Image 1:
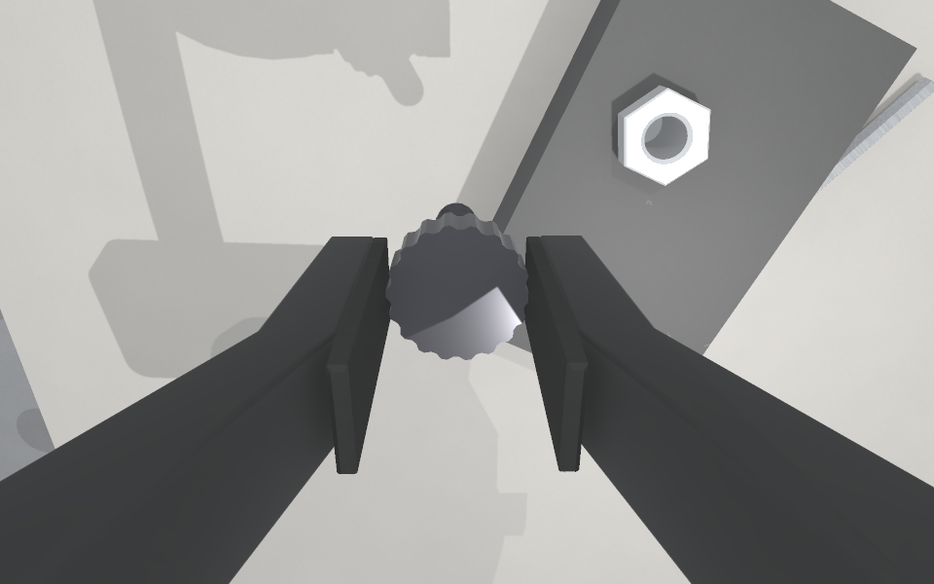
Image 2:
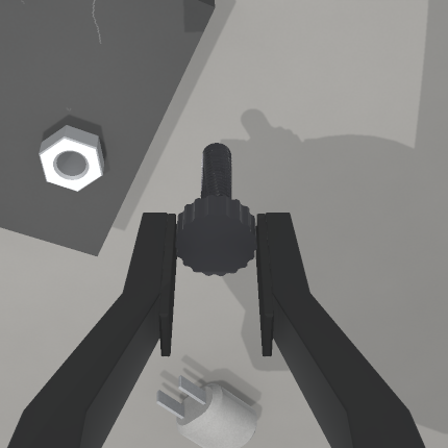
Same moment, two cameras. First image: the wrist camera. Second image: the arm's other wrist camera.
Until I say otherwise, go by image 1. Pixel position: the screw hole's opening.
(667, 138)

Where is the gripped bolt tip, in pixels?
(456, 222)

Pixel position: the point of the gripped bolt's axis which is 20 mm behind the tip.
(457, 255)

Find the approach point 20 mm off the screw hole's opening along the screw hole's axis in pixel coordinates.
(697, 157)

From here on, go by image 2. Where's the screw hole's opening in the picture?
(71, 165)

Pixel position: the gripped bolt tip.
(216, 154)

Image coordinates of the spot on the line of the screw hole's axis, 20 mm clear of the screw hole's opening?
(63, 205)

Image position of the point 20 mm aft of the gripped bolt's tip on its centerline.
(216, 199)

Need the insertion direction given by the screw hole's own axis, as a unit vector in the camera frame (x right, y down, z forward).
[-0.05, -0.58, 0.82]

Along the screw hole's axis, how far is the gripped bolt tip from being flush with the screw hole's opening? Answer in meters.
0.0167 m

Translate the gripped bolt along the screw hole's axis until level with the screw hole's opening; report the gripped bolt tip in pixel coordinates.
(213, 122)

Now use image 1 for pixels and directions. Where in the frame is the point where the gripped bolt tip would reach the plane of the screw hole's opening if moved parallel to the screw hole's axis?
(460, 200)

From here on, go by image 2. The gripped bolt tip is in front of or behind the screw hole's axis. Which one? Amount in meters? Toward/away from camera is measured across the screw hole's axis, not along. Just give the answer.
0.0172 m in front

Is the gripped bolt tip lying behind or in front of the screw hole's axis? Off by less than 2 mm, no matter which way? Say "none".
in front

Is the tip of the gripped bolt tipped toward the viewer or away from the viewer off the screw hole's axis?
toward

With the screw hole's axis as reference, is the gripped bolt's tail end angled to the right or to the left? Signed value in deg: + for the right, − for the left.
-3

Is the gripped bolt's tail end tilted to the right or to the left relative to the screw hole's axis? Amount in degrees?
3 degrees left

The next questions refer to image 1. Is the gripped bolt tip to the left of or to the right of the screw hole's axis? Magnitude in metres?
0.0420 m left

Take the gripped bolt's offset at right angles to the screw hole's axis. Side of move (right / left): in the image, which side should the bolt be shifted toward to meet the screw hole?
Right

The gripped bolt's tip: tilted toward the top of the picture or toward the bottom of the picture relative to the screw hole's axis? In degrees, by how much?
2 degrees down

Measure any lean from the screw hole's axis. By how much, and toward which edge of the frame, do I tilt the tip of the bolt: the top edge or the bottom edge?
2° toward the top edge
